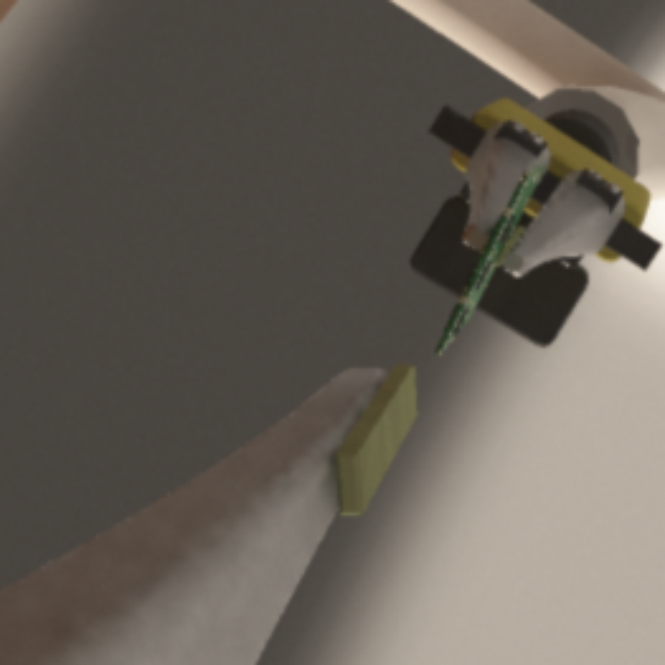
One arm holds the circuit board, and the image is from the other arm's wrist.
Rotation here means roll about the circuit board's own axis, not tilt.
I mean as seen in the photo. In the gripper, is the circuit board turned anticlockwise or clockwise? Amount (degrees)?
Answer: Anticlockwise, 6°
